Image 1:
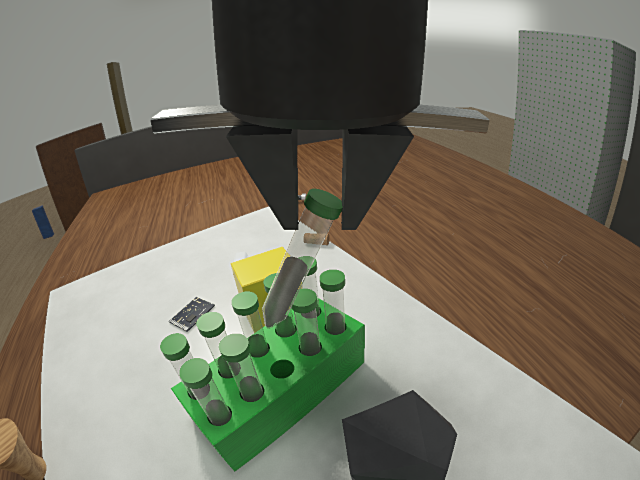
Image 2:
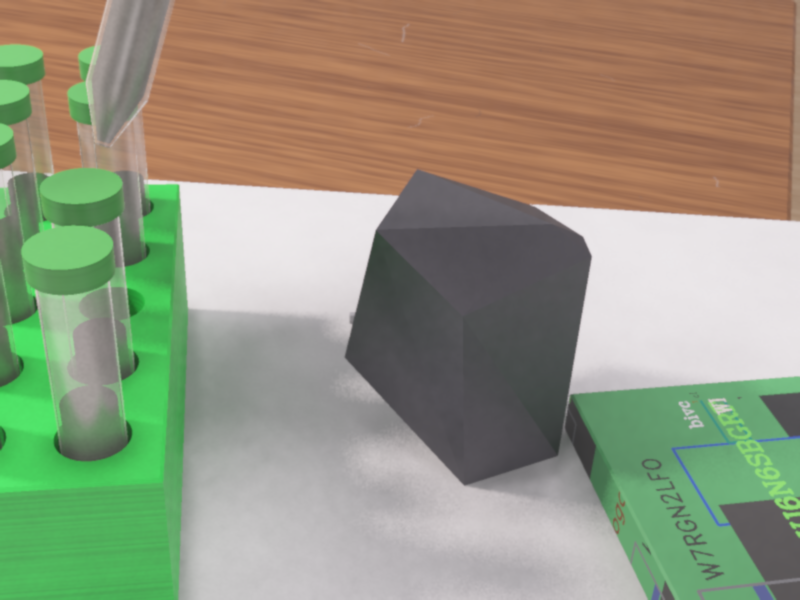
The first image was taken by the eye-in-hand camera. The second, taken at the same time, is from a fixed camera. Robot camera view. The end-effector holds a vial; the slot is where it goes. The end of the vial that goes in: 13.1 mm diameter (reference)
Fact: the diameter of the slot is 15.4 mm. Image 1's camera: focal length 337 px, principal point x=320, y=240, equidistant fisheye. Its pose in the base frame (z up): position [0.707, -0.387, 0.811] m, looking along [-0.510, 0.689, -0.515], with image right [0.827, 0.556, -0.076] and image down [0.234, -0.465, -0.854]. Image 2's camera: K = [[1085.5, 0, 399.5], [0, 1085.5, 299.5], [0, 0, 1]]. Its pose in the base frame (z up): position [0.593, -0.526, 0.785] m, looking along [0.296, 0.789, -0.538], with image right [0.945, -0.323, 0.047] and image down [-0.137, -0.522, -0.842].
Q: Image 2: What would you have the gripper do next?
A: Tilt the vial's top 20.5° to the left and 17.9° nearer to the camera, pivoting on its leading end. Shift the vial 2 mm to the left and 4 mm further from the camera. Then push it straight in.
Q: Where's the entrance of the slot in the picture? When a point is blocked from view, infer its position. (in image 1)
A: x=282, y=368
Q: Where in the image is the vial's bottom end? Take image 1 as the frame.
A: x=268, y=326
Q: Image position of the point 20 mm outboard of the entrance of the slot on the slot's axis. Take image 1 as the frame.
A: x=277, y=348
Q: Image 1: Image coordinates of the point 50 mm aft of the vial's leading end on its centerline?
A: x=301, y=253
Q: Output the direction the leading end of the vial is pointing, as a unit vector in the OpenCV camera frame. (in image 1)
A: [-0.38, 0.80, 0.46]
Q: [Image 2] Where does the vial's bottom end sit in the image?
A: x=102, y=145
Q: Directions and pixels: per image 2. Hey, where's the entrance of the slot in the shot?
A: x=112, y=303
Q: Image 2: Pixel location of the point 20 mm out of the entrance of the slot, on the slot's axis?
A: x=103, y=230
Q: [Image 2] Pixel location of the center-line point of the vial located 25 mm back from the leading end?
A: x=133, y=31
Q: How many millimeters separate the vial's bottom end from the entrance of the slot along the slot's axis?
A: 43 mm
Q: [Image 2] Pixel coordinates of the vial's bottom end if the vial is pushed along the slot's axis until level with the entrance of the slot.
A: x=120, y=311
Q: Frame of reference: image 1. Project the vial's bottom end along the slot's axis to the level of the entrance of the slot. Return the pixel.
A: x=280, y=373
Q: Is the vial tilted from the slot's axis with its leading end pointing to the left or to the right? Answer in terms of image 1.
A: Left
